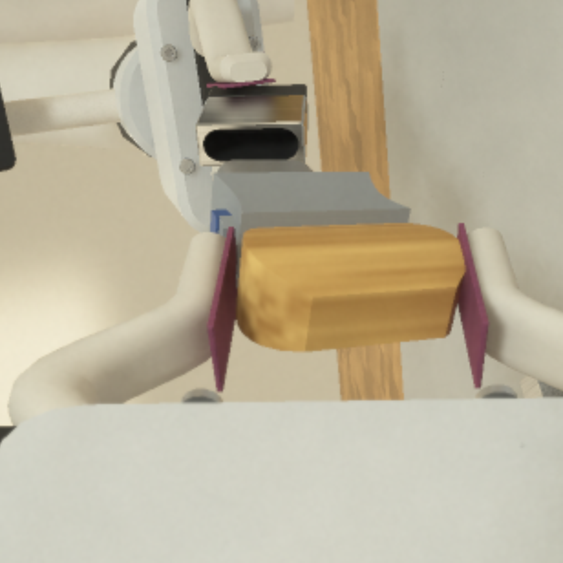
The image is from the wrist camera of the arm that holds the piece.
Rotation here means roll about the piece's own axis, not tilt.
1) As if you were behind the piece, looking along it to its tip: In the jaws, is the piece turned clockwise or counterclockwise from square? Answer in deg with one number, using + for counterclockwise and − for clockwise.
-10
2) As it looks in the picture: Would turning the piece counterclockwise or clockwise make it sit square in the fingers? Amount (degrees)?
10° counterclockwise
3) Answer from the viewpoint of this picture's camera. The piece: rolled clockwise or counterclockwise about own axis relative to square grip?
clockwise
